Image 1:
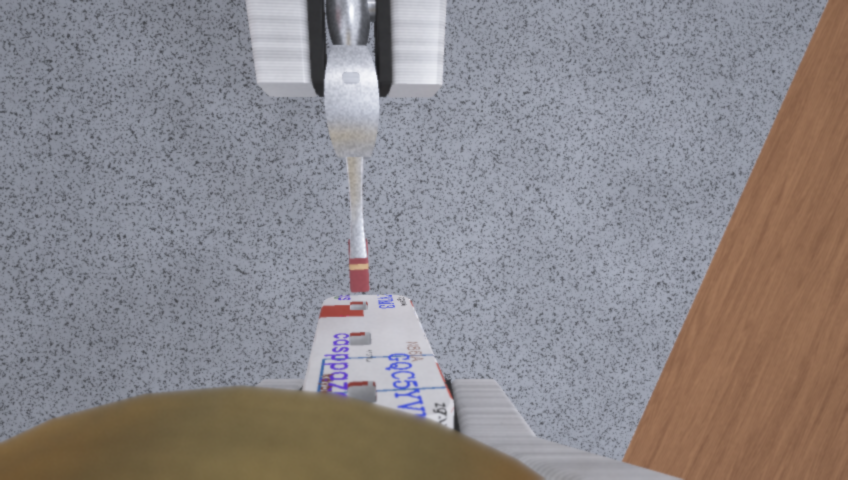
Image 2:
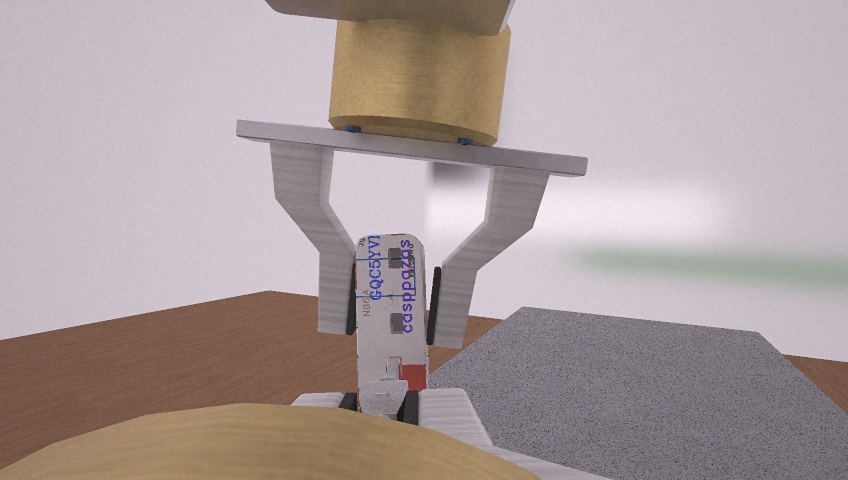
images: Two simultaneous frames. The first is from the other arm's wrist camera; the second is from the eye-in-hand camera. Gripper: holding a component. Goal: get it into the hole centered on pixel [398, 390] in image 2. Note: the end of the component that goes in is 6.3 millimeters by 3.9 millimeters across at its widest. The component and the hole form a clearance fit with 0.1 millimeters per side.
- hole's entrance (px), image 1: (359, 305)
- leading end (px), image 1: (359, 288)
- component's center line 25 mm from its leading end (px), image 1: (354, 168)
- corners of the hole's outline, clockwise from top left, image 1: (350, 301), (367, 301), (368, 309), (349, 310)
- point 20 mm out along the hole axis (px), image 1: (359, 219)
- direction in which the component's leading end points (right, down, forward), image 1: [0.02, 0.99, 0.12]
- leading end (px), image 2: (395, 366)
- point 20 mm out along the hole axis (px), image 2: (391, 410)
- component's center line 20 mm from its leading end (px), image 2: (390, 387)
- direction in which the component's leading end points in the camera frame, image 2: [0.00, 0.02, 1.00]
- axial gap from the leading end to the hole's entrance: 6.3 mm
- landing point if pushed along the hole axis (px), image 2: (397, 362)
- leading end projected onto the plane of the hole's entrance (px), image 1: (359, 317)
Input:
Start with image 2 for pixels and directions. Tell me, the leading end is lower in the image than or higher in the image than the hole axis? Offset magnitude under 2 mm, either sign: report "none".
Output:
higher
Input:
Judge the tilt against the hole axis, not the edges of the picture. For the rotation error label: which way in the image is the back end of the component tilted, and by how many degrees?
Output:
Right, 2°
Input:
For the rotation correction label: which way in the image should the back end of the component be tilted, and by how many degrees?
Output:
Left, 2°
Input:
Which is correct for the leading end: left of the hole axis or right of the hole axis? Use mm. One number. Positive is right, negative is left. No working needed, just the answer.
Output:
-0.4
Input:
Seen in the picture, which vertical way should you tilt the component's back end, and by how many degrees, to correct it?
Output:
Up, 2°
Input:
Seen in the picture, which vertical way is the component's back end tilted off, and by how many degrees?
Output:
Down, 2°
